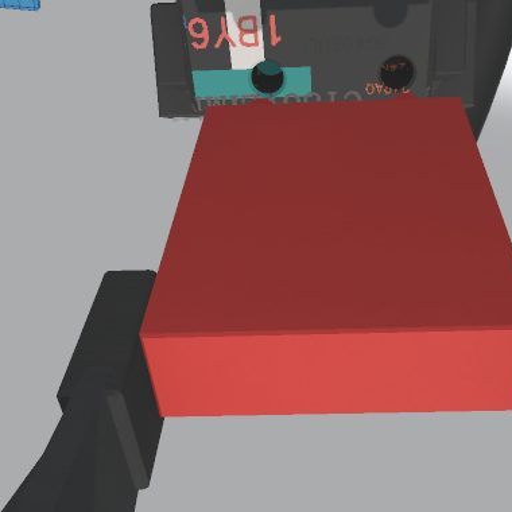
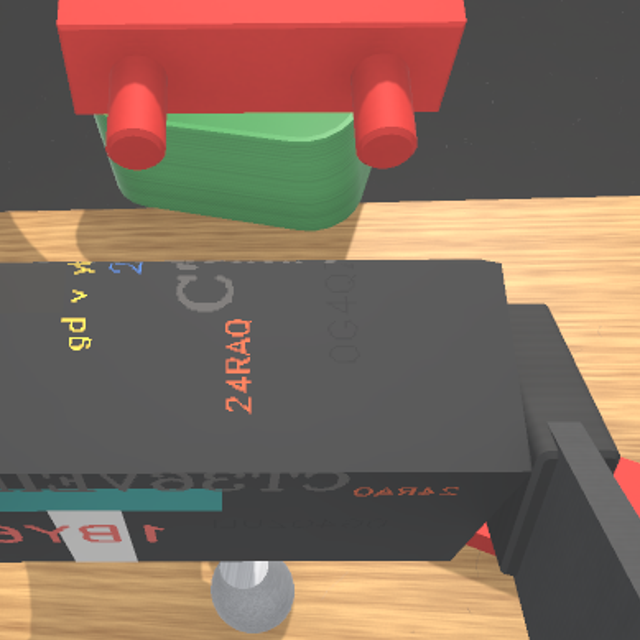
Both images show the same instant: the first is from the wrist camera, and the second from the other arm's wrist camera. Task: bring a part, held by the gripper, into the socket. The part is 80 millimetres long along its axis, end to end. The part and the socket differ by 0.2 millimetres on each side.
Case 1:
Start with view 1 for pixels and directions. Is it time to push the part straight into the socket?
Yes. It's lined up and straight, so push it straight in.
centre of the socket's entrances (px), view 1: (332, 76)
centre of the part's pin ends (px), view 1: (332, 111)
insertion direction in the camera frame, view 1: [0.02, -0.67, 0.75]
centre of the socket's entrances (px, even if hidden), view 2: (264, 297)
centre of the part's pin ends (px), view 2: (261, 152)
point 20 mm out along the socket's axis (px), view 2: (260, 150)
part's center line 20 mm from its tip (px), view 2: (257, 25)
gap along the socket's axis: 20 mm
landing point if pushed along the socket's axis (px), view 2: (265, 297)
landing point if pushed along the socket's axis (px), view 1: (332, 75)
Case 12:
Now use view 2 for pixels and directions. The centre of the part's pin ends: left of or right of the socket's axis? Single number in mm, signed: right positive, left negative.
0
